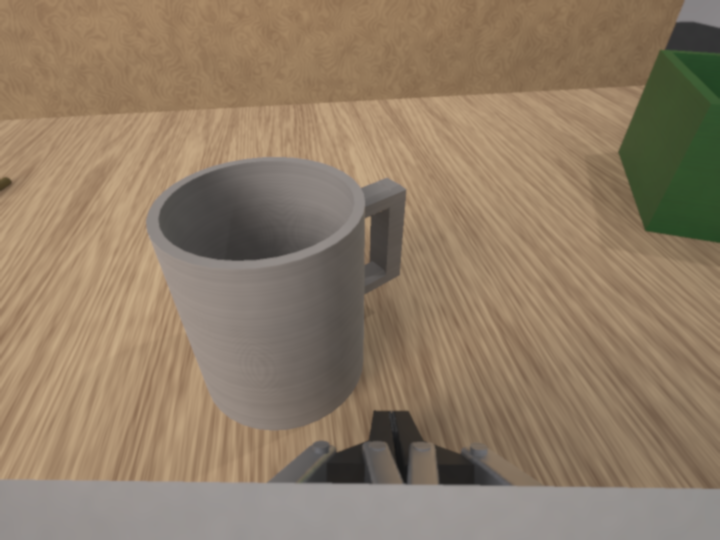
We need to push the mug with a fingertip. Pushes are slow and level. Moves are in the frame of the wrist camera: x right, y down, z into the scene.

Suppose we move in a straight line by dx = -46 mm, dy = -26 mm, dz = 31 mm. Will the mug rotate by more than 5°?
Yes.
